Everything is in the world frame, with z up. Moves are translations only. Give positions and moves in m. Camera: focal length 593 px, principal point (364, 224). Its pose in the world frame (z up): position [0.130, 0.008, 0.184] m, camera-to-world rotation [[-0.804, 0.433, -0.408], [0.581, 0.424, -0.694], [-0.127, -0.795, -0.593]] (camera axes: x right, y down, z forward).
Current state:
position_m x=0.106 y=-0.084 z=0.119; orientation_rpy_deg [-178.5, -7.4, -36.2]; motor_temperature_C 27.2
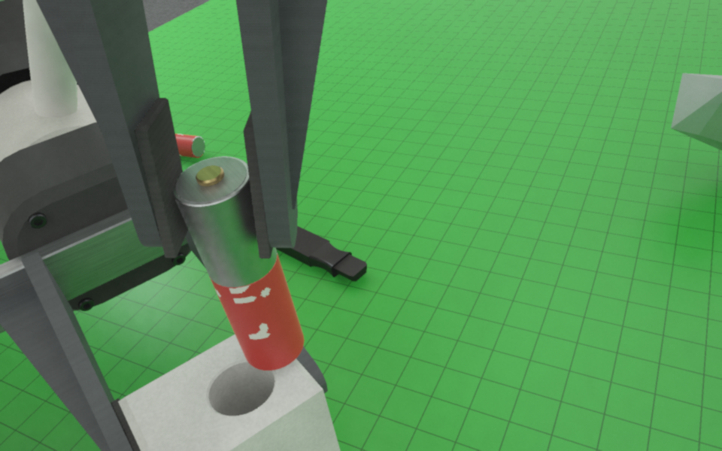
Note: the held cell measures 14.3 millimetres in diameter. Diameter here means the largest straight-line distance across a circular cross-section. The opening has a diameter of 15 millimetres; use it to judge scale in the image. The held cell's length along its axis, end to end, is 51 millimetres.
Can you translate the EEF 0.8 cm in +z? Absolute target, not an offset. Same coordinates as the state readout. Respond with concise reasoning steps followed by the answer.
Now at x=0.106 y=-0.084 z=0.119
Move by x=0.000 y=0.000 z=0.008
x: 0.106 + 0.000 = 0.106
y: -0.084 + 0.000 = -0.084
z: 0.119 + 0.008 = 0.127
Answer: x=0.106 y=-0.084 z=0.127

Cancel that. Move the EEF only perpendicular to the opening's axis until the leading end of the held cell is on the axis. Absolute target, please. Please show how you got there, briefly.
Now at x=0.106 y=-0.084 z=0.119
Move by x=0.011 y=0.004 z=0.000
x: 0.106 + 0.011 = 0.117
y: -0.084 + 0.004 = -0.080
z: 0.119 + 0.000 = 0.119
Answer: x=0.117 y=-0.080 z=0.119
